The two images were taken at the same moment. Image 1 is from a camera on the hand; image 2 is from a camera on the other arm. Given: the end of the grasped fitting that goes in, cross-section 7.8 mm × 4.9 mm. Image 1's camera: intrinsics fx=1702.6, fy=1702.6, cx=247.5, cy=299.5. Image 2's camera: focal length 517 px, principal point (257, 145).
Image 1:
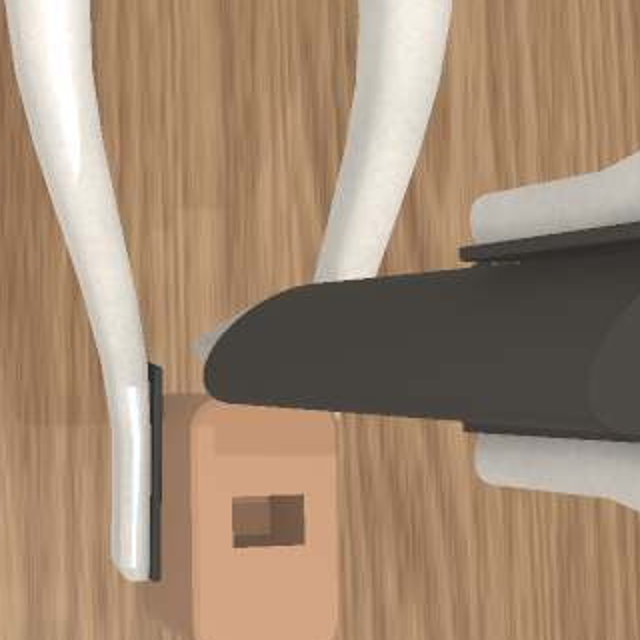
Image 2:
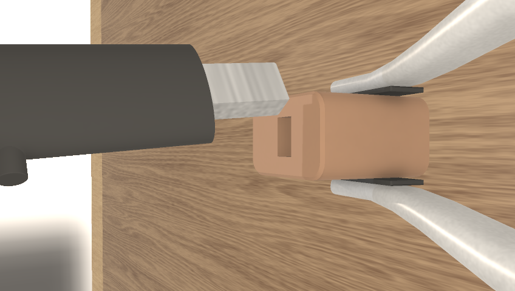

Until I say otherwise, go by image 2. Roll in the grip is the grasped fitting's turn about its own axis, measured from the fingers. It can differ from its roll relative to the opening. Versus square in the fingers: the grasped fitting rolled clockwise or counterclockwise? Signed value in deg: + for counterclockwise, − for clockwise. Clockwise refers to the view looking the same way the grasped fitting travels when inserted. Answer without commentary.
30
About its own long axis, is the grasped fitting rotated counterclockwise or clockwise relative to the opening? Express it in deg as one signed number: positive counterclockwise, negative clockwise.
30
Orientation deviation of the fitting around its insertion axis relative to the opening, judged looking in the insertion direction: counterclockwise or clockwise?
counterclockwise
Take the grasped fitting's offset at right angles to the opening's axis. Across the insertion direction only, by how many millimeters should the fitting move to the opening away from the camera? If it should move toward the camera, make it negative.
+20.1 mm
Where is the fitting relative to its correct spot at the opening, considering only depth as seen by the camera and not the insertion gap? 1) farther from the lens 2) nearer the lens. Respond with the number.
2
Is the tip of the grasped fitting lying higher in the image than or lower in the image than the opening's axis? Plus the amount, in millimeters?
Higher, 9.3 mm
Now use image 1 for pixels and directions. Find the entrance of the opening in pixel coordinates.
(268, 521)
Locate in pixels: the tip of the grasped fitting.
(230, 344)
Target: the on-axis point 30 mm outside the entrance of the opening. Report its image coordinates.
(352, 545)
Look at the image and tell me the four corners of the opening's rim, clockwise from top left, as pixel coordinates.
(232, 496), (304, 494), (304, 545), (232, 548)
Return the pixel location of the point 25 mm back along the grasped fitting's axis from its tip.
(320, 342)
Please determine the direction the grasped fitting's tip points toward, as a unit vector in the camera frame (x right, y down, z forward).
[-0.35, 0.03, 0.93]
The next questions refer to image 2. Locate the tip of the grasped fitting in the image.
(277, 88)
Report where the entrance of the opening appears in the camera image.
(284, 136)
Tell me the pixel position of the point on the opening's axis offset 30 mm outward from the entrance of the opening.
(151, 135)
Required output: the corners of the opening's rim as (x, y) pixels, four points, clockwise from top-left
(277, 117), (291, 116), (291, 157), (277, 156)
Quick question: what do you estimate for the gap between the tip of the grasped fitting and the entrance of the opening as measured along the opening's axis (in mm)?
13.3 mm
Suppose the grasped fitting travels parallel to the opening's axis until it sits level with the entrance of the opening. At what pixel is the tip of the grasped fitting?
(339, 92)
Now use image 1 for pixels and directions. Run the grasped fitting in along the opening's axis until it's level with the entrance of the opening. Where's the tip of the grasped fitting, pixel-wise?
(200, 346)
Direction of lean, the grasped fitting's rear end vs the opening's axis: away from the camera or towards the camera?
Away
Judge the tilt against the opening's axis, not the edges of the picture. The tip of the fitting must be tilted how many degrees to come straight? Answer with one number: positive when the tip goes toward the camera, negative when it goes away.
-5°
